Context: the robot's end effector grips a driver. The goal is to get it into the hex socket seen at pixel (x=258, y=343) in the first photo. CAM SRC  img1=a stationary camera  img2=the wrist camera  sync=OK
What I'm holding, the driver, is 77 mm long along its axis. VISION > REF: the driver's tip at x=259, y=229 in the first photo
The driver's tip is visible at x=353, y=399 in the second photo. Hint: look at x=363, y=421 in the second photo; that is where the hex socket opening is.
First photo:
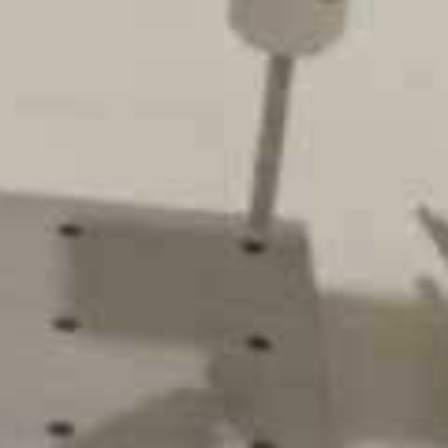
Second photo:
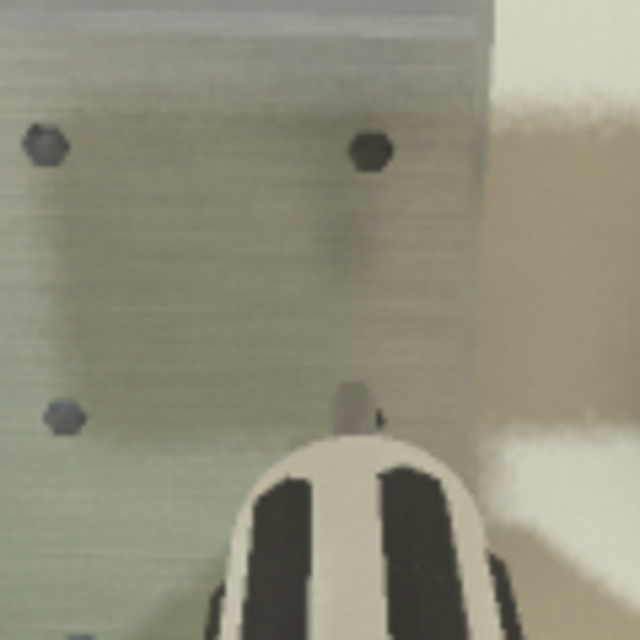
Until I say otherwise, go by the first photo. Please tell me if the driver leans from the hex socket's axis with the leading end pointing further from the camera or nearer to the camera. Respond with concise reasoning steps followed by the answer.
Leading end at x=259, y=229
30 mm back along its center line: x=283, y=46
If it were straight, that would be at x=284, y=59
The difference has a component of 16.4 px further from the camera
At about 2.9 px/mm, that's 16.4 / 2.9 = 5.7 mm
Its back end leans asin(5.7 / 30) = 11° that way, so its leading end points nearer to the camera
Final answer: Nearer
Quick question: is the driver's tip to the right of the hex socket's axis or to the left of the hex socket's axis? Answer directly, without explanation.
Left
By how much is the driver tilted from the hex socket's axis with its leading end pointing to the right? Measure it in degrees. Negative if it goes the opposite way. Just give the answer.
1
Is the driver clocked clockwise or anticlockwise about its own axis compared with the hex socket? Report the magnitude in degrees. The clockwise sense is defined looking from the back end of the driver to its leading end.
Hard to tell from this view: somewhere between 7° clockwise and 29° anticlockwise. A closer look or another angle would help.
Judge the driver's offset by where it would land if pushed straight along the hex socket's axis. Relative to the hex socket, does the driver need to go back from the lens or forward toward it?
Forward toward the lens, 10.8 mm.
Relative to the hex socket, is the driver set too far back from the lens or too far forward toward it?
Too far back from the lens, 10.8 mm.
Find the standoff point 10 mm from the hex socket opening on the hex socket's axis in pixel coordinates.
x=266, y=289
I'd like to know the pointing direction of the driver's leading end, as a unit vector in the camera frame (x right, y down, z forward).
[-0.10, 0.94, 0.34]
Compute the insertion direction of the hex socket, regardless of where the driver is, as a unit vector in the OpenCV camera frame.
[-0.10, 0.86, 0.51]
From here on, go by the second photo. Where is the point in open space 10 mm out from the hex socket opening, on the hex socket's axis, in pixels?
x=364, y=475
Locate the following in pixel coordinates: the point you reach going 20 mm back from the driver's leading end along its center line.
x=356, y=484
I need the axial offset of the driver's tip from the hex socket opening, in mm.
14.3 mm
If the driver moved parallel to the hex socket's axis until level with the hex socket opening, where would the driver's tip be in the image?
x=352, y=326
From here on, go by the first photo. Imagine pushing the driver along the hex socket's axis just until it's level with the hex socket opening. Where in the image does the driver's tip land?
x=248, y=306
